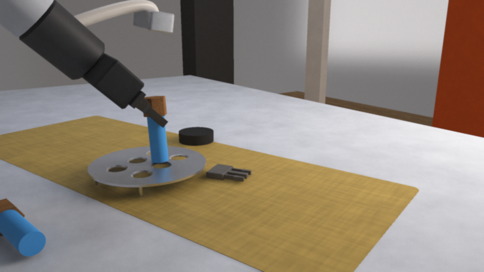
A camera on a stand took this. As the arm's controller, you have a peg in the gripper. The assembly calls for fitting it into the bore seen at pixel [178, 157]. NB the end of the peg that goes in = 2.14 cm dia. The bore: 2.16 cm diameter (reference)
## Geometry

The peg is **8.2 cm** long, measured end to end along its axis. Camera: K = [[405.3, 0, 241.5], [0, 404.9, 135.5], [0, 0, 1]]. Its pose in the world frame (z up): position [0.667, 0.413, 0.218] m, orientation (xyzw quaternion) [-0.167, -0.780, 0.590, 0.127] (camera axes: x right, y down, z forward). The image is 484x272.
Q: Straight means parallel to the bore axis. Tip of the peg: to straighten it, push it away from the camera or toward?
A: Away

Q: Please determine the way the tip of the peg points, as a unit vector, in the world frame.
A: [-0.02, 0.09, -1.00]

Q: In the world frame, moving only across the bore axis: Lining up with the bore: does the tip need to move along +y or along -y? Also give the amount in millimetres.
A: Unclear from this view: somewhere between 20.0 mm -y and 6.0 mm -y. I'd look again from closer, or from another side.

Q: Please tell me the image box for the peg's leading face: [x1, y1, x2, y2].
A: [151, 158, 168, 163]

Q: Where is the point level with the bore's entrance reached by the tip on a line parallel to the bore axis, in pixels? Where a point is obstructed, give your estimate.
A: [160, 161]

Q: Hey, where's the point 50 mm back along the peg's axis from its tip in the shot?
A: [156, 122]

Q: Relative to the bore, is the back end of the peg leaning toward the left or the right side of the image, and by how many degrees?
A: Toward the left side, 2 degrees

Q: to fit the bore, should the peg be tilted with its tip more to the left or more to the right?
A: left

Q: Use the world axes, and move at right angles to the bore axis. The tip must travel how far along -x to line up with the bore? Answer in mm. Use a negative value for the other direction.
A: 27.1

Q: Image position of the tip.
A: [160, 160]

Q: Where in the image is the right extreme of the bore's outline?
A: [187, 156]

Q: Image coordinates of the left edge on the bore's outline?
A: [170, 157]

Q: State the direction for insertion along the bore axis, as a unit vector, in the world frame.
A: [0.00, 0.00, -1.00]

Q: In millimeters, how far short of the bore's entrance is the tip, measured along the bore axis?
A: 1.6 mm

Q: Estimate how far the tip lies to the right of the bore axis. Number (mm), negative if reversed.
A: -24.2

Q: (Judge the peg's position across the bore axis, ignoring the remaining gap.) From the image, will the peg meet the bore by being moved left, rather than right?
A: No

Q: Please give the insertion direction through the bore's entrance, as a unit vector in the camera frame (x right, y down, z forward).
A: [0.00, 0.96, 0.27]

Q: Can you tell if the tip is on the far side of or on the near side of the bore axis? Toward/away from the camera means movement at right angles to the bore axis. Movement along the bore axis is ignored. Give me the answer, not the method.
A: near side
